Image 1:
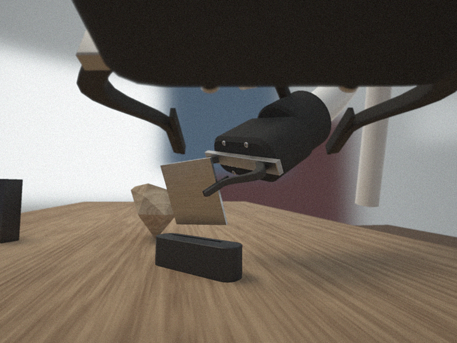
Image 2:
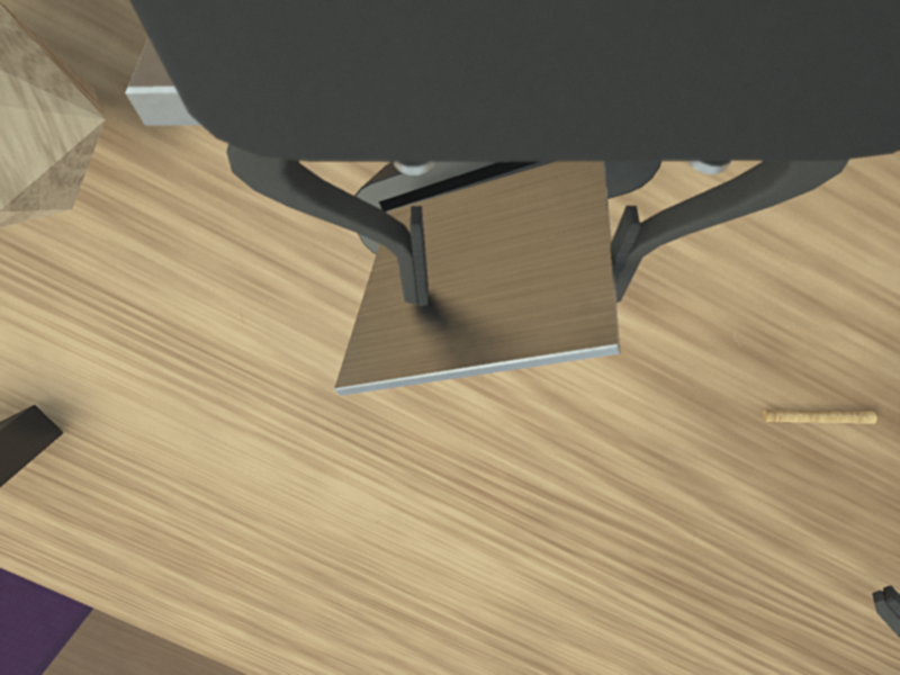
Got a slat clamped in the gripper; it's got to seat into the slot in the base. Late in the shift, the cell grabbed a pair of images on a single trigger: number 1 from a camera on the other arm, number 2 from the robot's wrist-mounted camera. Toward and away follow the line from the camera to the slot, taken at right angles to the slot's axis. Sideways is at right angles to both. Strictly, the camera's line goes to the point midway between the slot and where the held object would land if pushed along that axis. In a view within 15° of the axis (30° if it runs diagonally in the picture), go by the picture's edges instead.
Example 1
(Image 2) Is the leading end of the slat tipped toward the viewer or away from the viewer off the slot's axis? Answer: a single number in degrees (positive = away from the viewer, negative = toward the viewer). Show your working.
Leading end at [489, 185]
50 mm back along its center line: [468, 333]
If it were straight, that would be at [456, 263]
The difference has a component of 64.7 px away from the viewer
At about 4.57 px/mm, that's 64.7 / 4.57 = 14.2 mm
Its rear end leans asin(14.2 / 50) = 16° that way, so its leading end points toward the viewer
Answer: -16
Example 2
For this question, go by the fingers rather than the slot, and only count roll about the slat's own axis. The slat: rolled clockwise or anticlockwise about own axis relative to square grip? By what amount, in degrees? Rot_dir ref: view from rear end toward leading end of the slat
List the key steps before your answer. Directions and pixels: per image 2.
Across its leading end, its midline runs from [392, 214] to [603, 152]
Square in the fingers, that would run from [379, 178] to [603, 193]
So it's rolled about 24° anticlockwise
Answer: anticlockwise, 24 degrees
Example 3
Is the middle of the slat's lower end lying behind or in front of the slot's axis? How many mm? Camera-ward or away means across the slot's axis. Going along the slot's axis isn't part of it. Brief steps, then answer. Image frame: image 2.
Image 2: leading end at [489, 185], slot at [472, 177]
Image 1: leading end at [200, 224], slot at [195, 237]
Let g be the gap along the axis, d the offset away from image 2's camera, and s the offset to the right in image 2
s ≈ 5.0 mm
In image 2 it looks -0.2 mm out along the axis: 0.3 g + 0.95 d - 0.05 s = -0.2
In image 1 it looks 12.2 mm out along the axis: 0.98 g - 0.02 d - 0.19 s = 12.2
Solving: g = 13.3 mm, d = -4.2 mm
Answer: in front, 4.2 mm
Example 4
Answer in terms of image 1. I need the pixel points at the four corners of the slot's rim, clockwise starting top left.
[171, 234], [173, 234], [222, 241], [220, 242]
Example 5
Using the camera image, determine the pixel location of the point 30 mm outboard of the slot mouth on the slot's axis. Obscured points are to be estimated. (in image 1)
[196, 205]
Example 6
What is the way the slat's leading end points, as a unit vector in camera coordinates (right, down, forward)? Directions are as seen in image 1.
[0.23, 0.96, 0.17]
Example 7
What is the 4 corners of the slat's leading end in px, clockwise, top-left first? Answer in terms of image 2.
[389, 210], [602, 147], [604, 157], [394, 217]
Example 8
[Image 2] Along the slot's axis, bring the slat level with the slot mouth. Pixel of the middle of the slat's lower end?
[495, 172]
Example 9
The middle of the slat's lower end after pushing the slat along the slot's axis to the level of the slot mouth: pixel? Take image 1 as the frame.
[200, 238]
